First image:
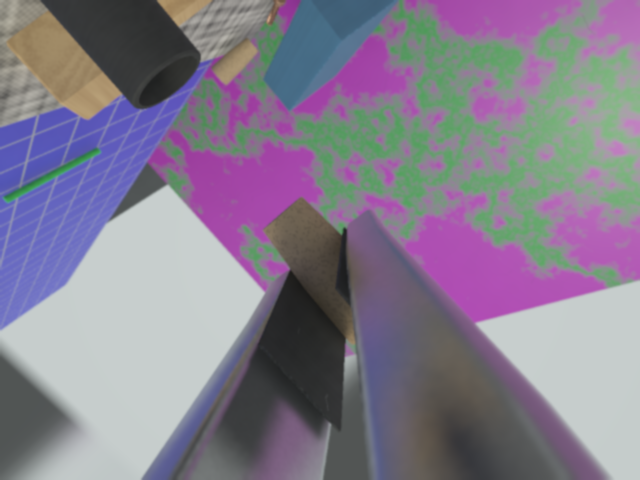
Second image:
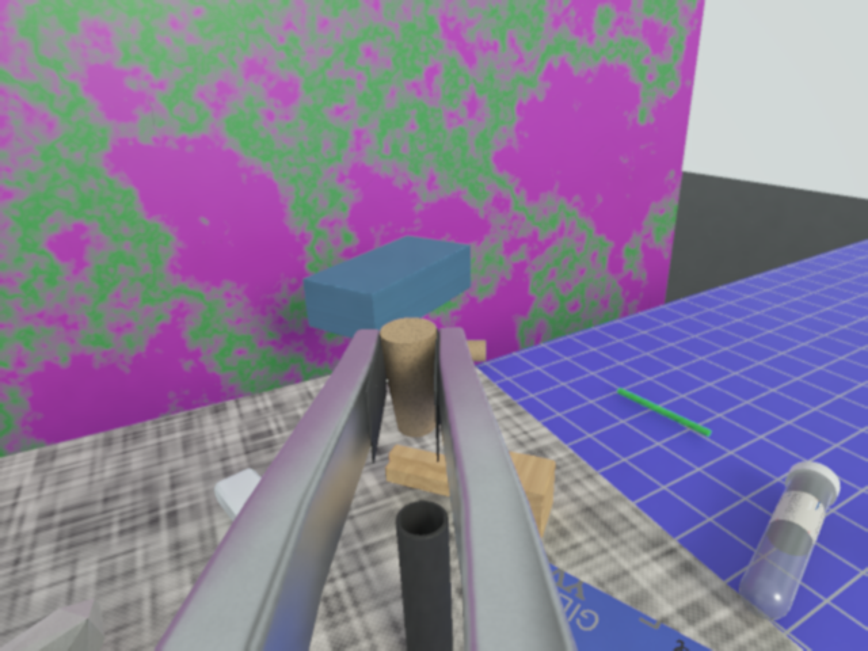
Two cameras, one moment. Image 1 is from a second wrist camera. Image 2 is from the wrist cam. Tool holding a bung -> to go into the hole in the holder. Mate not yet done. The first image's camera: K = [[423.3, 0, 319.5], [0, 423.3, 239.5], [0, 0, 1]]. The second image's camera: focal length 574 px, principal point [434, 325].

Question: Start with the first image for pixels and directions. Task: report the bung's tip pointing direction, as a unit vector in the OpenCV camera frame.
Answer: [-0.65, -0.75, -0.13]
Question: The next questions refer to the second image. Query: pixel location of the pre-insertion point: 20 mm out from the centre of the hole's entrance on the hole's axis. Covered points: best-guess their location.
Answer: [419, 474]
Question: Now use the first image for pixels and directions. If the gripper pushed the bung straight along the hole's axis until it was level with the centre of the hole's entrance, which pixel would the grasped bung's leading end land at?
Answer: [170, 82]
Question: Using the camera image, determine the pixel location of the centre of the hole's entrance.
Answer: [168, 81]
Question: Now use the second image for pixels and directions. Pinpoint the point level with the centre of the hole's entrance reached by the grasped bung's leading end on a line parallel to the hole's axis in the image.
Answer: [422, 516]
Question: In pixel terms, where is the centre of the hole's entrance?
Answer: [421, 518]
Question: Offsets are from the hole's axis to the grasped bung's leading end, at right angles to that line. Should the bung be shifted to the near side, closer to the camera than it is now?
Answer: Yes
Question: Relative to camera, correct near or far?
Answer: Near
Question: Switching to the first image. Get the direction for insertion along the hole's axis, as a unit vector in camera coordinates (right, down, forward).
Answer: [-0.64, -0.75, -0.16]
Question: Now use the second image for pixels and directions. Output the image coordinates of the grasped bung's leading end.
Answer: [416, 425]
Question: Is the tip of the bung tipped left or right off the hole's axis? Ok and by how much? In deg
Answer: right, 1 degree
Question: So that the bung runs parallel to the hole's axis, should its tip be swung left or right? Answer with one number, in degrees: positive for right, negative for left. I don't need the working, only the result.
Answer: -1
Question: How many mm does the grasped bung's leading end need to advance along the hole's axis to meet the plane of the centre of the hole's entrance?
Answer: 39.9 mm
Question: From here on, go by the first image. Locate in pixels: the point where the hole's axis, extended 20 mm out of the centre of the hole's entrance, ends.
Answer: [227, 150]
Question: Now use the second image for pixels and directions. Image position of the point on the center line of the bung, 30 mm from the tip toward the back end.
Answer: [409, 348]
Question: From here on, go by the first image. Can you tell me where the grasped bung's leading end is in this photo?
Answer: [282, 213]
